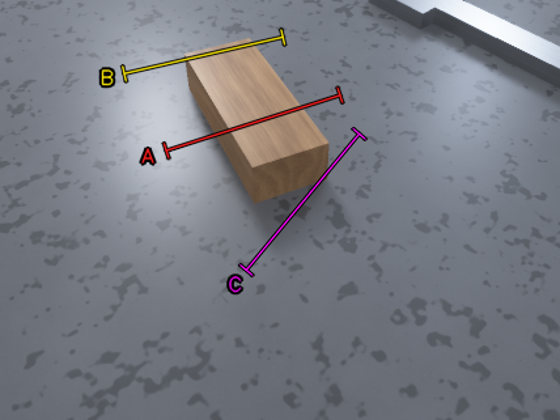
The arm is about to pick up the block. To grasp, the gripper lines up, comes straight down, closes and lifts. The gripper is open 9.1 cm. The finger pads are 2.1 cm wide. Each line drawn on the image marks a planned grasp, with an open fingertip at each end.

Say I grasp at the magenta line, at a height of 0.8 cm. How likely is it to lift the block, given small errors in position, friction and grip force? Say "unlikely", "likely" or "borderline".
unlikely
